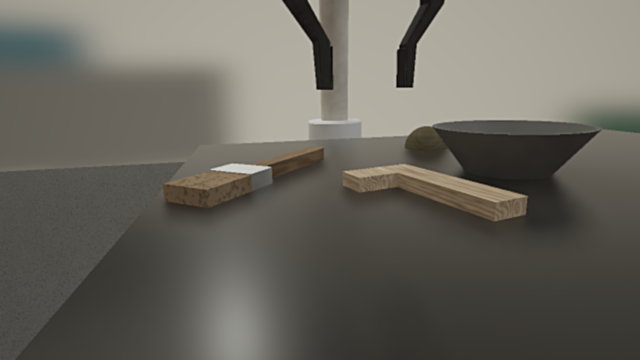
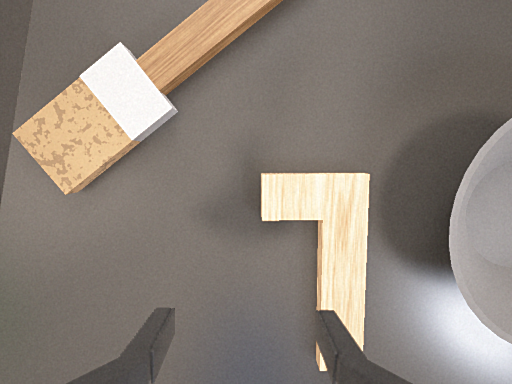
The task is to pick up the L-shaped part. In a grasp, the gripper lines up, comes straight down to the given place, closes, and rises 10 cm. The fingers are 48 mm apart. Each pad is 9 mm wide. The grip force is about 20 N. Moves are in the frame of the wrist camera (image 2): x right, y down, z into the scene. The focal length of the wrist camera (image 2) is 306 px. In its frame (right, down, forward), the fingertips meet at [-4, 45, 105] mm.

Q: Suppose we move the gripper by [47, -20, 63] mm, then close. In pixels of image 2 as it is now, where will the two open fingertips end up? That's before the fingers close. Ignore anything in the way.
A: [291, 236] and [378, 238]

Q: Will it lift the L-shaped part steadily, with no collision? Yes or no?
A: Yes
